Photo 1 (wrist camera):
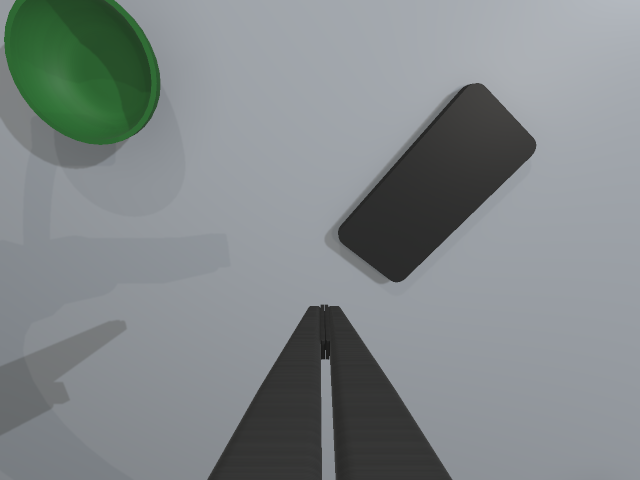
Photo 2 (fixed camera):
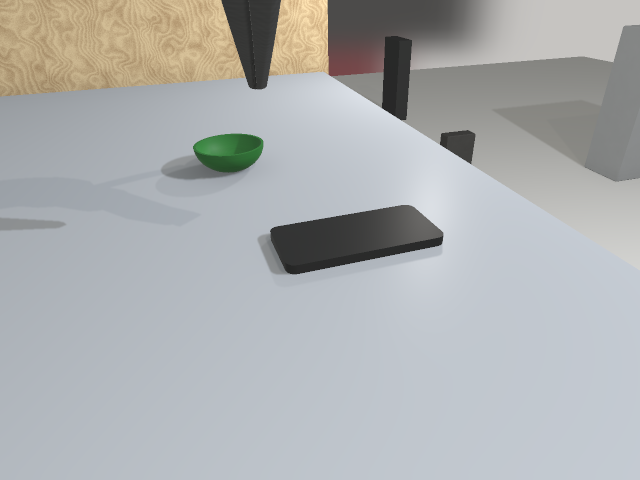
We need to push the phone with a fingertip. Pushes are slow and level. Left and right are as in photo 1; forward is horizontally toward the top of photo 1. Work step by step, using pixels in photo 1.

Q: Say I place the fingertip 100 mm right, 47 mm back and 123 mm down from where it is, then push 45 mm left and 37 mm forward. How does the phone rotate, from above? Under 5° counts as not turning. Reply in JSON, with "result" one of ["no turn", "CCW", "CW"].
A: Center of mass: (430, 192)
Path: (443, 273) to (391, 231)
Looking along the push, its line passes 40 mm left of the center of mass.
Pushing on the left turns it clockwise.
Answer: {"result": "CW"}
